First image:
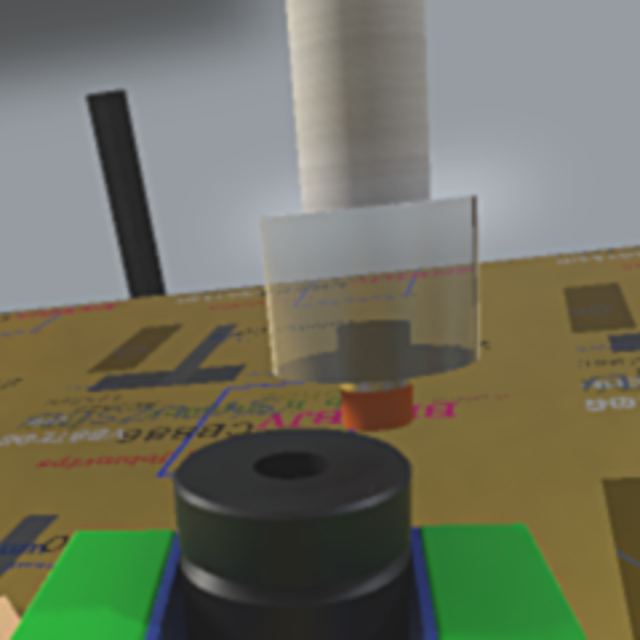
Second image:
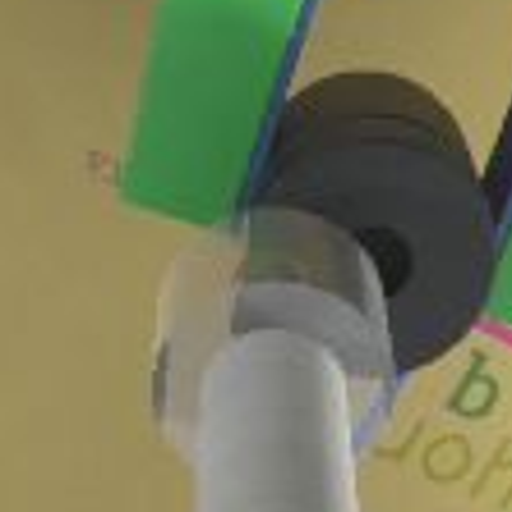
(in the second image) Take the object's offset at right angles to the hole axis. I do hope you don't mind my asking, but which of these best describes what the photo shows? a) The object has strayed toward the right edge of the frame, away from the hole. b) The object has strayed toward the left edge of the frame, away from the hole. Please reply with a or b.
b

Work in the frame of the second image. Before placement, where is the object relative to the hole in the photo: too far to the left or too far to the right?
It's too far to the left.

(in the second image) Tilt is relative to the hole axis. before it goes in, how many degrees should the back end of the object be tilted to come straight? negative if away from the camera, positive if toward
+6°

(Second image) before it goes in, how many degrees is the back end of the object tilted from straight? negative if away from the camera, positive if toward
-6°

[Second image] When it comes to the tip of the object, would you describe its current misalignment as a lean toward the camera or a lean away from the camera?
Toward
